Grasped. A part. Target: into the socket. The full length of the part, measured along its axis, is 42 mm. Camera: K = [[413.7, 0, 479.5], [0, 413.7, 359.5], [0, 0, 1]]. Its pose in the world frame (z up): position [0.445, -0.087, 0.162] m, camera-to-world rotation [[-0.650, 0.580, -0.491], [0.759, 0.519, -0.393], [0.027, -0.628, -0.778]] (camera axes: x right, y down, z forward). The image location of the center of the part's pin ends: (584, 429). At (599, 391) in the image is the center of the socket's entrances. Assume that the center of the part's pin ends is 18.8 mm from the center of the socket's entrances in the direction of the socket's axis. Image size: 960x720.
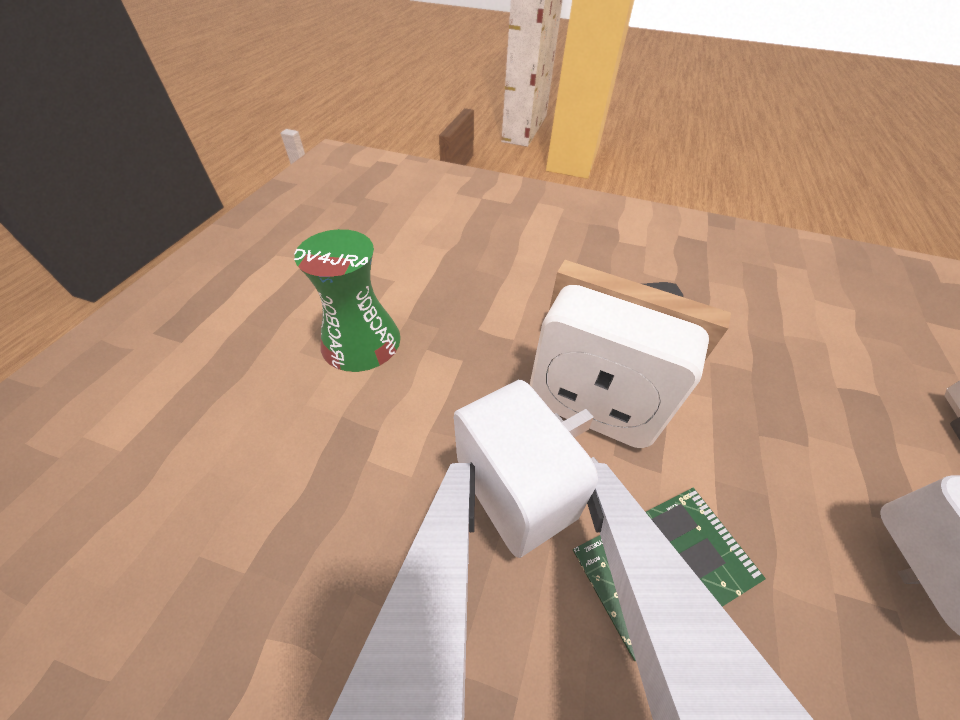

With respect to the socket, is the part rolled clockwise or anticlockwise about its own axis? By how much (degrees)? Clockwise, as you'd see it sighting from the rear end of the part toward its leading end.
Anticlockwise, 1.7 deg
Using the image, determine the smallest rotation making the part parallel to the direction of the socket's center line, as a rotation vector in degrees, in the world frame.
[0, -1, 32]
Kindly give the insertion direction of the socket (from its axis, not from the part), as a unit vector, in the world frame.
[-0.97, -0.24, 0.00]
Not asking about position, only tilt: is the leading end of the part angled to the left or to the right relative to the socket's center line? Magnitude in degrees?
Right, 32.2 deg
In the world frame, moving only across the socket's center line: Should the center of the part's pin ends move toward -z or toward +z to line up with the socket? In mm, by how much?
0.0 mm
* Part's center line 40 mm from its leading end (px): (490, 484)
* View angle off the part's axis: 62.6 deg
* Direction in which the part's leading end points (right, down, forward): [0.86, -0.39, 0.33]
